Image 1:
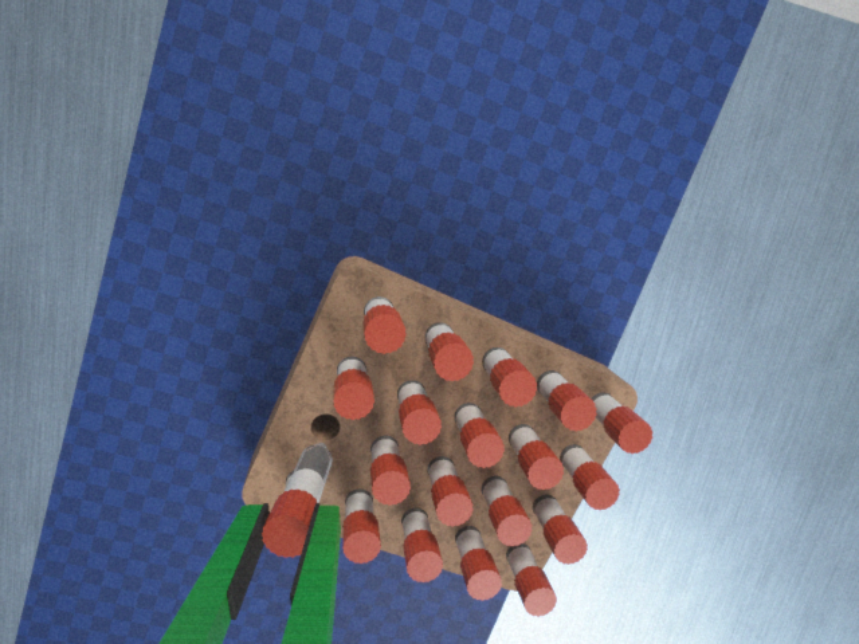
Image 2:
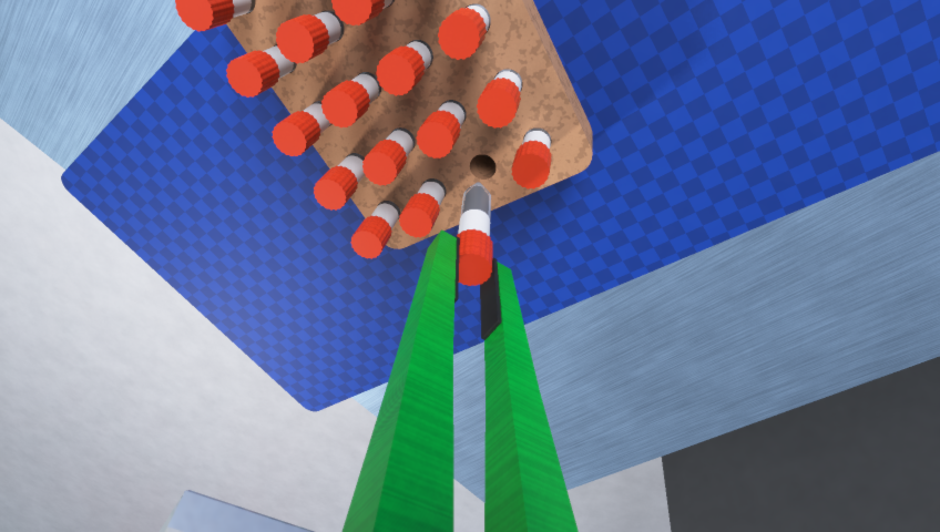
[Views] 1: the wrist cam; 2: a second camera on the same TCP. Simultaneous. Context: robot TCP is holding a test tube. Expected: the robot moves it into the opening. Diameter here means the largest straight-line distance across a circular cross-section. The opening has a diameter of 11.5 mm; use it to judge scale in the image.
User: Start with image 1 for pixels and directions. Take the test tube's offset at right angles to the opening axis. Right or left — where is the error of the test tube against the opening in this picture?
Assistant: Left
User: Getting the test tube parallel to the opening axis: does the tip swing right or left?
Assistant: left
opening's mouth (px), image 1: x=325, y=427
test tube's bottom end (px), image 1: x=321, y=446
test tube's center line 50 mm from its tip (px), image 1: x=289, y=528
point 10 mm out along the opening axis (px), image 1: x=325, y=438
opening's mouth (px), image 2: x=482, y=167
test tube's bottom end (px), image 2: x=478, y=185
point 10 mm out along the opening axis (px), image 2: x=478, y=176
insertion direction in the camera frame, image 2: [0.18, -0.55, 0.81]
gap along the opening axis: 16.1 mm
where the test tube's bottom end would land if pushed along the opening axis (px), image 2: x=484, y=169
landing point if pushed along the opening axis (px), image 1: x=322, y=427
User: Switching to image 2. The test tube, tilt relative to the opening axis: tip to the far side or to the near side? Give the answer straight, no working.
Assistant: near side
